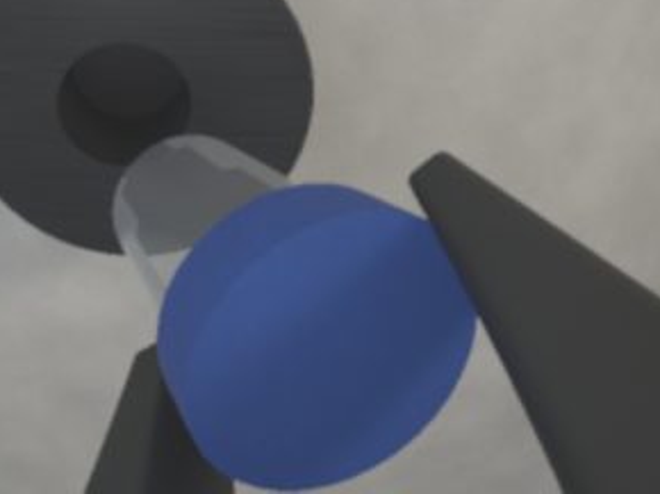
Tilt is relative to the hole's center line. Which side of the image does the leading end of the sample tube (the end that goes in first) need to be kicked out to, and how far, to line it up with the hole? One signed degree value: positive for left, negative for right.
-12.1°

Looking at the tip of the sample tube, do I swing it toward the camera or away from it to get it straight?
Toward

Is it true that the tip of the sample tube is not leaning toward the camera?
Yes

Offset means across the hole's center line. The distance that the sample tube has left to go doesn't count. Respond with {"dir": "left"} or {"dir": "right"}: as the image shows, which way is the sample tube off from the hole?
{"dir": "right"}

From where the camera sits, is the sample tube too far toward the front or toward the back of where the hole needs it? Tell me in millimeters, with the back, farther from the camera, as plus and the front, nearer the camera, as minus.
+9.5 mm

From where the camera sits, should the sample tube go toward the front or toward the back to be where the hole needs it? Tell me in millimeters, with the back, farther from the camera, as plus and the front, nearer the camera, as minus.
-9.5 mm

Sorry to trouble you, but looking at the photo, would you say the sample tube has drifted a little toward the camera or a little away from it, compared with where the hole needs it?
away
